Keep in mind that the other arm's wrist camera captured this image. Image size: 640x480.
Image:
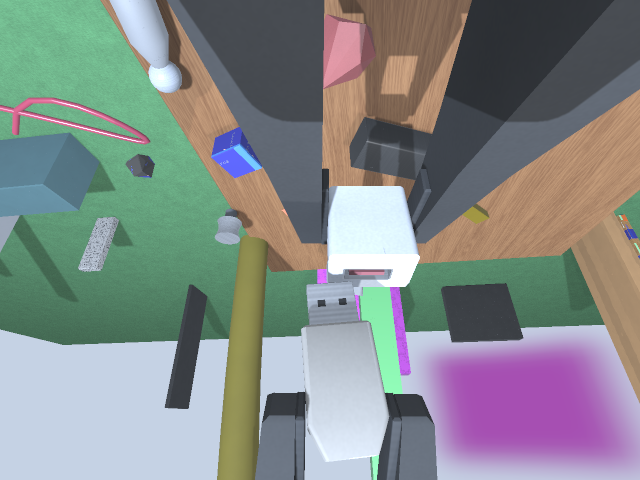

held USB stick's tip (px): x=329, y=286
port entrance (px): x=367, y=274
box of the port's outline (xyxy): [343, 269, 391, 278]
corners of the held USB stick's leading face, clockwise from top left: x=306, y=283, x=352, y=280, x=350, y=288, x=306, y=292
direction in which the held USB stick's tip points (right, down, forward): [-0.10, -0.80, 0.59]
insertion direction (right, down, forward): [0.00, -0.79, 0.61]
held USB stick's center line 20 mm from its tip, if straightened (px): x=330, y=364
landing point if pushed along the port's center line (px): x=328, y=275

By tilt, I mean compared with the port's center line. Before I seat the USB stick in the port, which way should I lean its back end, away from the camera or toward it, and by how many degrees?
Toward the camera, by 2 degrees.

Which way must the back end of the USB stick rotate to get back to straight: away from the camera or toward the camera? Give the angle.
Toward the camera, 2°

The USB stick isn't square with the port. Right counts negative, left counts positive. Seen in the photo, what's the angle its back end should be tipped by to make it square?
5°

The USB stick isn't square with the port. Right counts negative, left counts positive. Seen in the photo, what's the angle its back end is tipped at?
-5°
